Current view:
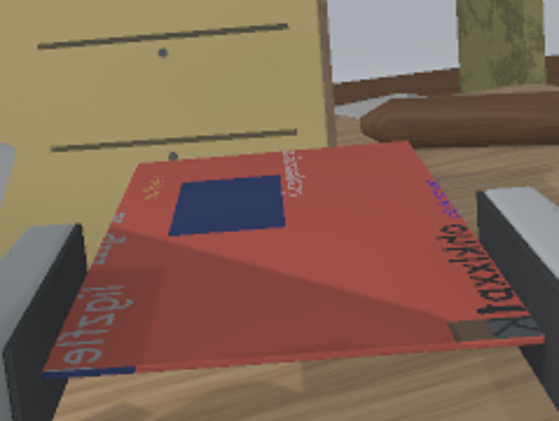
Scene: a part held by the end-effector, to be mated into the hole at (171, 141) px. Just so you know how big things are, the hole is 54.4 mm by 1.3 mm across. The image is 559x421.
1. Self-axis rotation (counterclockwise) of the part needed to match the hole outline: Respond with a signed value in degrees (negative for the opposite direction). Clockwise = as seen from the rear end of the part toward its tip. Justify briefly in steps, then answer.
Across its tip, its midline runs from (145, 164) to (400, 143)
Matched to the hole, that would run from (145, 164) to (400, 143)
So it's rolled about 0°
Answer: 0

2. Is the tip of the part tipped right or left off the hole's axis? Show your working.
Tip at (272, 154)
50 mm back along its center line: (279, 241)
If it were straight, that would be at (260, 231)
The difference has a component of 19.3 px right
At about 6.85 px/mm, that's 19.3 / 6.85 = 2.8 mm
Its rear end leans asin(2.8 / 50) = 3° that way, so its tip points left
Answer: left

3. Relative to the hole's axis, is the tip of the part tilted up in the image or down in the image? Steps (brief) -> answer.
Tip at (272, 154)
50 mm back along its center line: (279, 241)
If it were straight, that would be at (260, 231)
The difference has a component of 9.6 px down in the image
At about 6.58 px/mm, that's 9.6 / 6.58 = 1.5 mm
Its rear end leans asin(1.5 / 50) = 2° that way, so its tip points up in the image
Answer: up
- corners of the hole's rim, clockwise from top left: (54, 146), (291, 129), (292, 135), (55, 152)
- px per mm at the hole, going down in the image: 4.5
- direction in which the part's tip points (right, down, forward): [0.03, -0.19, 0.98]
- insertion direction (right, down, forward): [0.09, -0.16, 0.98]
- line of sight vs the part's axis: 15°
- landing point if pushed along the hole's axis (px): (274, 139)
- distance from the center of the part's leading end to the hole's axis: 22.3 mm
